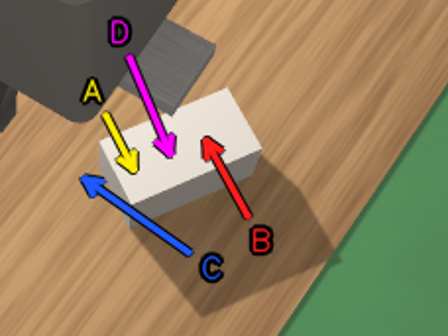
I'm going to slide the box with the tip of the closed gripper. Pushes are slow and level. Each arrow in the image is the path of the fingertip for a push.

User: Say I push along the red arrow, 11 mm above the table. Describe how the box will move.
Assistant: It slides, and turns counterclockwise by about 40° (seen from above).
